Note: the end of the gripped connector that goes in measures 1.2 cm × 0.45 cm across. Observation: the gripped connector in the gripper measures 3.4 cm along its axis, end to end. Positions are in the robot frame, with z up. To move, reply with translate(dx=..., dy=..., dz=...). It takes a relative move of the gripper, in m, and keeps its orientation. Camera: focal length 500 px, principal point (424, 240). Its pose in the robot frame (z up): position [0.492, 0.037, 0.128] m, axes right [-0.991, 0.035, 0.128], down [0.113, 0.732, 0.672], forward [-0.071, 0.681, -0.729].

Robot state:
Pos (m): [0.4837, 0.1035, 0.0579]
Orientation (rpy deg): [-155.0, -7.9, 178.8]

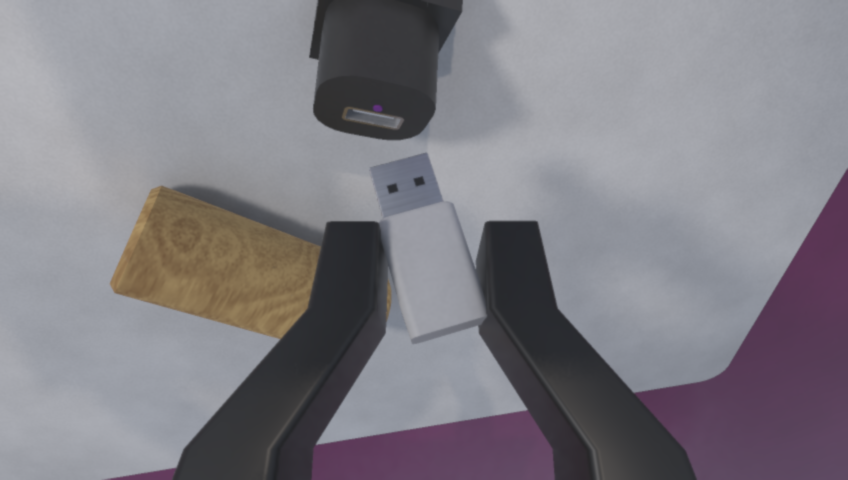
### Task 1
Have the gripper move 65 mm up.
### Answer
translate(dx=0.0000, dy=0.0000, dz=0.0650)
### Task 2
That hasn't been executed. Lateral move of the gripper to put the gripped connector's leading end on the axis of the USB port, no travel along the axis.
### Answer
translate(dx=0.0070, dy=0.0098, dz=-0.0076)
